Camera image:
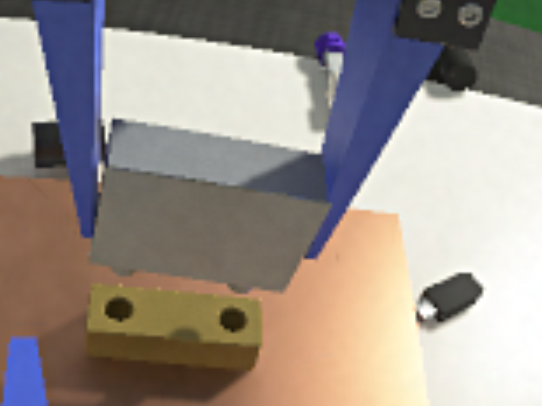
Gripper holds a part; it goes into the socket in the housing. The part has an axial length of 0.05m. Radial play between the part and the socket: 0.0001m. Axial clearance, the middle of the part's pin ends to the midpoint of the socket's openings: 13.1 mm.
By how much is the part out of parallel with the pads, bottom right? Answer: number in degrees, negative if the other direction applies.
-6
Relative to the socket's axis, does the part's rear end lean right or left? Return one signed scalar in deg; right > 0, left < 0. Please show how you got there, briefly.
Bottom at (181, 274)
30 mm back along its center line: (204, 209)
If it were straight, that would be at (193, 200)
The difference has a component of 12.5 px right
At about 3.98 px/mm, that's 12.5 / 3.98 = 3.1 mm
Its rear end leans asin(3.1 / 30) = 6° that way, so its bottom points left
Answer: 6
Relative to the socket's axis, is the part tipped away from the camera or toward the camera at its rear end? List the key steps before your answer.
If it were straight, the part would be seen about 40° from end-on
It's seen about 35° from end-on
Its rear end leans 40 - 35 = 5° toward the camera, so its bottom points away from the camera
Answer: Toward
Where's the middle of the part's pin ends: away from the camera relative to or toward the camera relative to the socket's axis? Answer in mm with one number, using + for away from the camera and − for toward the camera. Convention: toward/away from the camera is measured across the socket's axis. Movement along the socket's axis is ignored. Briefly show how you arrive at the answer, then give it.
Bottom at (181, 274), socket at (175, 314)
Gap along the axis ≈ 13.1 mm
Pushed straight in, it lands at (177, 302)
Its miss has a component of 11.3 px away from the camera
Scale that way ≈ 2.74 px/mm
Offset = 11.3 / 2.74 = 4.1 mm
Answer: 4.1
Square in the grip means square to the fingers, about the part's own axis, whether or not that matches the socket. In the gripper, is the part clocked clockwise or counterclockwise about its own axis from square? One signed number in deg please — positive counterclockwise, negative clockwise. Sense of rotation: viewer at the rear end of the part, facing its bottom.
0
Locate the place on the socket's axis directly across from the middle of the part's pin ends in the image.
(180, 286)
